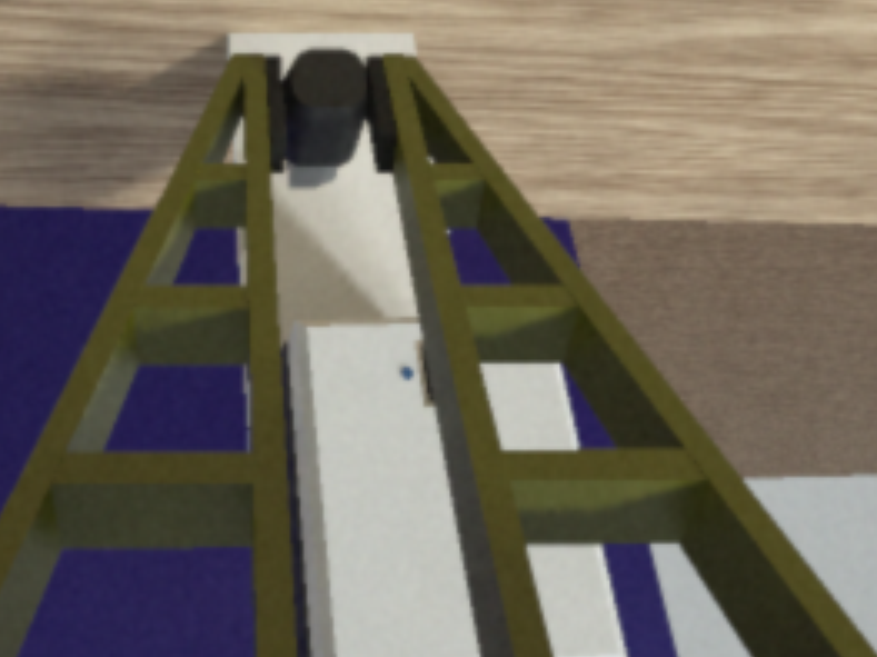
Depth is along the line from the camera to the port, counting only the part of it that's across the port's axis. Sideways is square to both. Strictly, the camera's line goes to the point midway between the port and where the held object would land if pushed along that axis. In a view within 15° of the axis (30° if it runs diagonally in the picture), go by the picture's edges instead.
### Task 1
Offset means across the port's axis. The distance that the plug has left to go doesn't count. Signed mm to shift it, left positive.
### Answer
-33.1 mm
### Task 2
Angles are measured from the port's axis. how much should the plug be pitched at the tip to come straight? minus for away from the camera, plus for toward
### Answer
+8.1°
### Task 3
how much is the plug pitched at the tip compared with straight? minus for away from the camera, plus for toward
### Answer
-8.1°
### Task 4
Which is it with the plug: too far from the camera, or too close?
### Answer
Too far from the camera, 11.2 mm.
